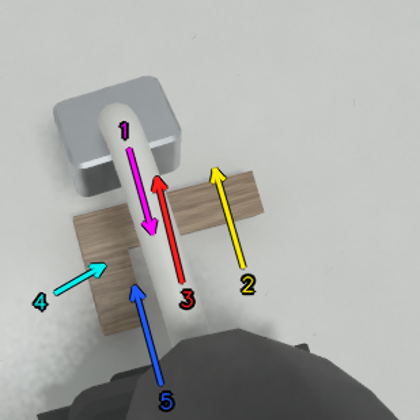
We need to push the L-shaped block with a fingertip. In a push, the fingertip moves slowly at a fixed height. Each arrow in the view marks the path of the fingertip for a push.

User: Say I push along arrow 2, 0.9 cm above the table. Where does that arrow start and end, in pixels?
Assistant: From (243, 266) to (215, 169)

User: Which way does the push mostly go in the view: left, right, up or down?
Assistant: up

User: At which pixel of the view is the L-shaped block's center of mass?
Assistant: (150, 238)

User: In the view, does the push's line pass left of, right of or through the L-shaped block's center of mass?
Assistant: Right of it

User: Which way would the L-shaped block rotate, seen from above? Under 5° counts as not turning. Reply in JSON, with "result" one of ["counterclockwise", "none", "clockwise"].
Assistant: {"result": "counterclockwise"}
